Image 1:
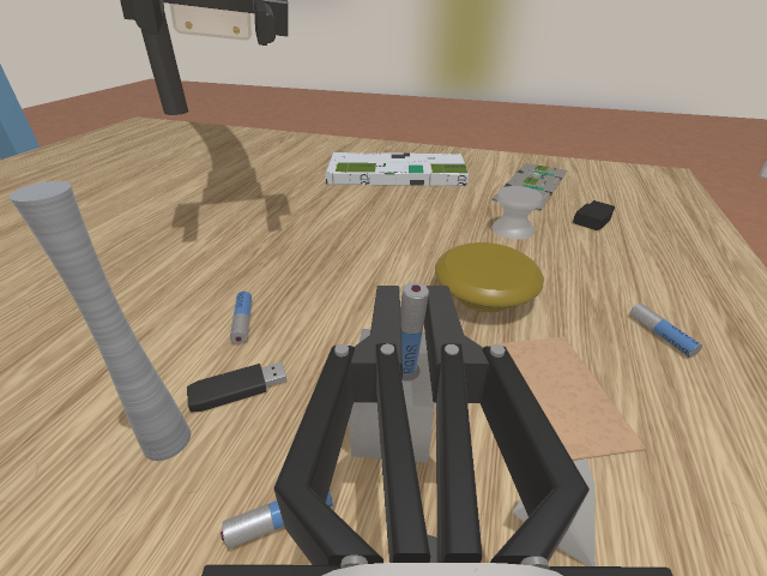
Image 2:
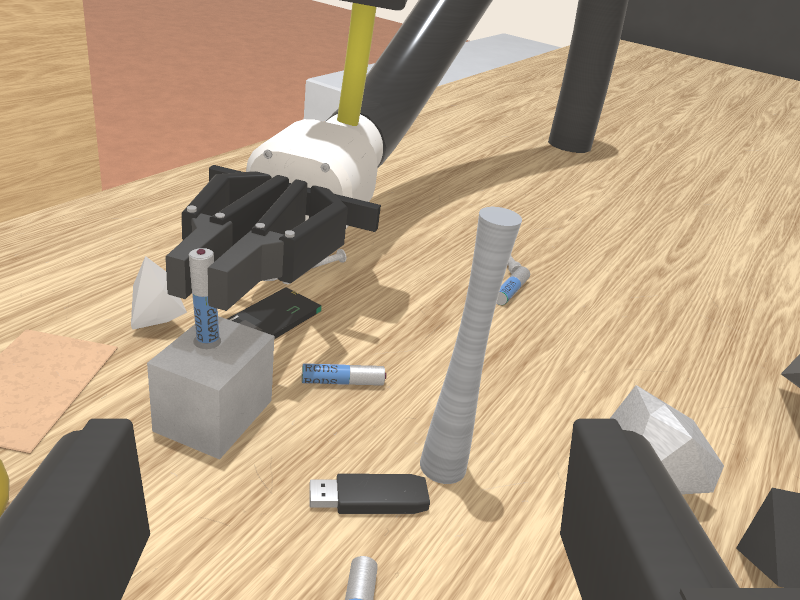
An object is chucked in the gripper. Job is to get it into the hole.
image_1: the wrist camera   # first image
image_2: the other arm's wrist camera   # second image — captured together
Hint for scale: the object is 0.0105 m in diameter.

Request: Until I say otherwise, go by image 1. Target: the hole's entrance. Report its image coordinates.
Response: (406, 370)
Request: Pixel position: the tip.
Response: (405, 366)
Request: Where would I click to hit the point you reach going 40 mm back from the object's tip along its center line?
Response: (414, 297)
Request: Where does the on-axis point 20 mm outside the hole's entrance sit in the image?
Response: (407, 338)
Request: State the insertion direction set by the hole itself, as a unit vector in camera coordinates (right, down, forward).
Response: [0.00, 0.81, 0.58]
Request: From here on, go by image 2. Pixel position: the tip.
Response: (208, 337)
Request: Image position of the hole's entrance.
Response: (207, 341)
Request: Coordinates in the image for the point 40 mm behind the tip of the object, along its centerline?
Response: (201, 261)
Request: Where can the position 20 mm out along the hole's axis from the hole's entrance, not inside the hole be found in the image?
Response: (206, 305)
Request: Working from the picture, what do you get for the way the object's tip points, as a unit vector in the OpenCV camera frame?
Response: [-0.06, 0.86, 0.50]
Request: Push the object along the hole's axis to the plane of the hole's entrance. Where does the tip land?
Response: (208, 341)
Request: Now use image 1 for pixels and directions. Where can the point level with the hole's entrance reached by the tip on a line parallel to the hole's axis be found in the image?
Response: (405, 370)
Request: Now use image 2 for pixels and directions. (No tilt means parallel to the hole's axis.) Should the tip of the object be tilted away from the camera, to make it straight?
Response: Yes
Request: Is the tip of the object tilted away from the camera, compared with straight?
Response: No
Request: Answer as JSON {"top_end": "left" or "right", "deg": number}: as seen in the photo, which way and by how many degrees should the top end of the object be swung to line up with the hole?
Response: {"top_end": "right", "deg": 3}
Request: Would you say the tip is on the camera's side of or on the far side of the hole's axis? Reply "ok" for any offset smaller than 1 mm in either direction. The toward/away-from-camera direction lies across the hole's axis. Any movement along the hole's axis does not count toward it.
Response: ok
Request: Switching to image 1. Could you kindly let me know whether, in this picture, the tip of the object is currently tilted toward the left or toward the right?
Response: The tip is tilted toward the left.
